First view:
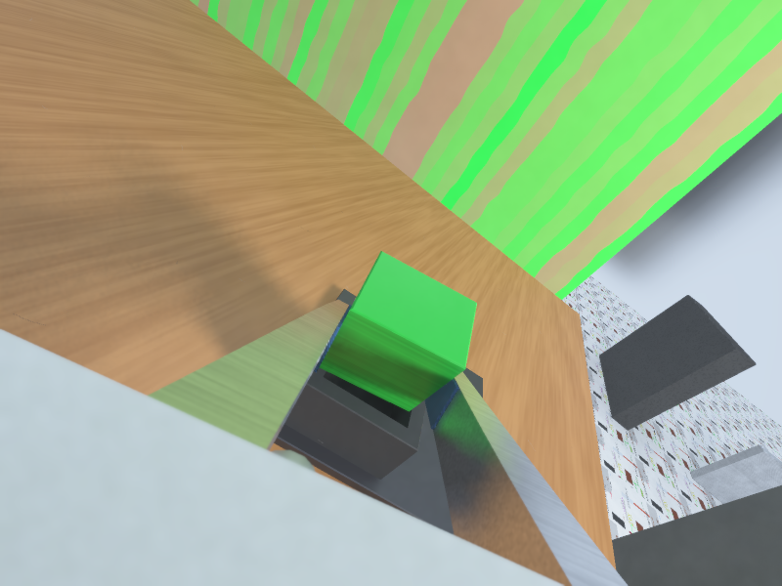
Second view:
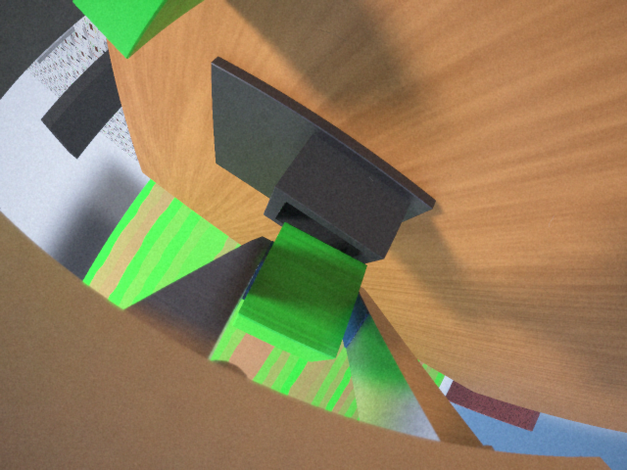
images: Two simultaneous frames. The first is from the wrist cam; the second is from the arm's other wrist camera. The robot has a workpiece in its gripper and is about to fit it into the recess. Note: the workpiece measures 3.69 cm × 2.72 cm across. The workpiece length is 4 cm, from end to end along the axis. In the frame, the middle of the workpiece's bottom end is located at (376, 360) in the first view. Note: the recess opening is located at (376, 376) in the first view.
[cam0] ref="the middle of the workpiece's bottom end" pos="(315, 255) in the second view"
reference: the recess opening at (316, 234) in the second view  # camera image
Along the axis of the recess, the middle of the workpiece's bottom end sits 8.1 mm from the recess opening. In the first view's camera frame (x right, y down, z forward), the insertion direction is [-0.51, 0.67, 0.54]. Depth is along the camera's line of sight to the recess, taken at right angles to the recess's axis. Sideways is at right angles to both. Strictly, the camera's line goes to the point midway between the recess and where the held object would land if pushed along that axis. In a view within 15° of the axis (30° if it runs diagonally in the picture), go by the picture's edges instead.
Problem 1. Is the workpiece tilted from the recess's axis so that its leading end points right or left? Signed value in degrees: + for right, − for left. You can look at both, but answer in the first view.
0
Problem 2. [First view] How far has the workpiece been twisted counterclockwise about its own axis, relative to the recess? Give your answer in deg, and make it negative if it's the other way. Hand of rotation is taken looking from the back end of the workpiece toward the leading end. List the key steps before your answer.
Across its leading end, its midline runs from (335, 339) to (416, 380)
Matched to the recess, that would run from (336, 337) to (415, 382)
So it's rolled about 3° counterclockwise
Final answer: 3
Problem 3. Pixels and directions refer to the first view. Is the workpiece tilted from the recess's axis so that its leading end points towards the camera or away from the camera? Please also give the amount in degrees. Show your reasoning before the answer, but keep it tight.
If it were straight, the workpiece would be seen about 47° from end-on
It's seen about 32° from end-on
Its back end leans 47 - 32 = 15° towards the camera, so its leading end points away from the camera
Final answer: Away, 15°
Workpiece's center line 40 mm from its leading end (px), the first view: (420, 305)
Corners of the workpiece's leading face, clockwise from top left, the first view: (348, 315), (423, 354), (407, 410), (320, 367)
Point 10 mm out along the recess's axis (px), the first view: (388, 363)
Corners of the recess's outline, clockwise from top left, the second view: (285, 201), (364, 253), (340, 261), (275, 218)
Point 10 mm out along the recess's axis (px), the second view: (304, 254)
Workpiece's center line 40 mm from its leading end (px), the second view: (278, 341)
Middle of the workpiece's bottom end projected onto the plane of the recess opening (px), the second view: (325, 240)
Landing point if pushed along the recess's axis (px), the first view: (366, 371)
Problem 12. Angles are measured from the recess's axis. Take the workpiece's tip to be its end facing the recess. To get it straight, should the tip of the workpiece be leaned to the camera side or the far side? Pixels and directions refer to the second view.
Lean it 14° to the camera side.
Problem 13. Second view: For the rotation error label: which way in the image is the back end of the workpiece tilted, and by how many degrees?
Right, 6°
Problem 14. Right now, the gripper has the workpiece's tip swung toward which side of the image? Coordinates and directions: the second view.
Left
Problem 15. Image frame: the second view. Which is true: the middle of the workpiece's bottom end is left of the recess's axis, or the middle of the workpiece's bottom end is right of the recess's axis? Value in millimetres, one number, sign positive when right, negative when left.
4.5
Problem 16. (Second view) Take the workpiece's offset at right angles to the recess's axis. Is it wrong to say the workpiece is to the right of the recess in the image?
No
